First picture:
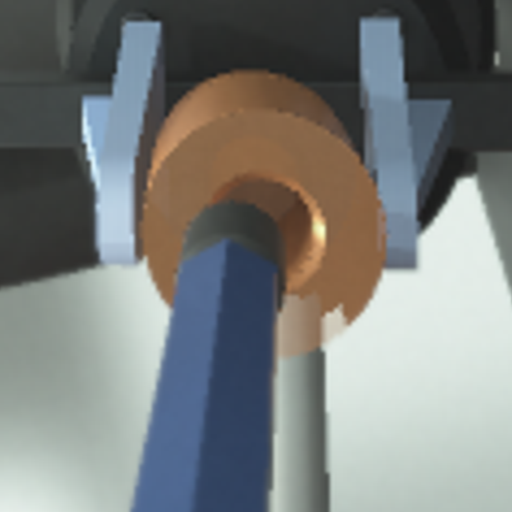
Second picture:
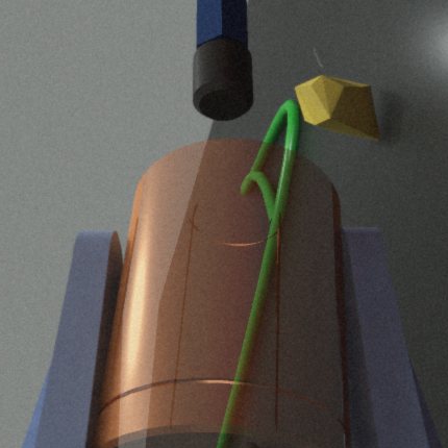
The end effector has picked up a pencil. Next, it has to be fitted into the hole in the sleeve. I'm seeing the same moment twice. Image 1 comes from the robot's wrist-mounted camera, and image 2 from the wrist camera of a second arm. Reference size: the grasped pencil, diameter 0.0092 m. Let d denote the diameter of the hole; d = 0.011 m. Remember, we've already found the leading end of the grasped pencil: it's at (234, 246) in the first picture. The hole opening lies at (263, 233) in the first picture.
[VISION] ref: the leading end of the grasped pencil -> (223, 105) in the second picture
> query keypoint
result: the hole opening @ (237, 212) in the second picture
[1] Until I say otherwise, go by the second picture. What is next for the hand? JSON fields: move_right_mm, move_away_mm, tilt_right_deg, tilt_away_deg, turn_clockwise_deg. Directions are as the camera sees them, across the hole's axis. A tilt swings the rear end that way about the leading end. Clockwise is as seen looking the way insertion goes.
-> {"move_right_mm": 3.0, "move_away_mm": -4.5, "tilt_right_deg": 4, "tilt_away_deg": 8, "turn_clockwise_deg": 0}
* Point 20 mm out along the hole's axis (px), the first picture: (271, 282)
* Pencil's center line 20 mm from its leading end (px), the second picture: (221, 10)
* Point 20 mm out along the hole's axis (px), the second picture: (244, 104)
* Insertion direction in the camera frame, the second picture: [-0.05, 0.79, -0.61]
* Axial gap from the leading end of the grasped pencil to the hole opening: 24.5 mm
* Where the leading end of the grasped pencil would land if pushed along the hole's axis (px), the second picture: (211, 233)
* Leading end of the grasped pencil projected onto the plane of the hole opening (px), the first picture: (230, 192)
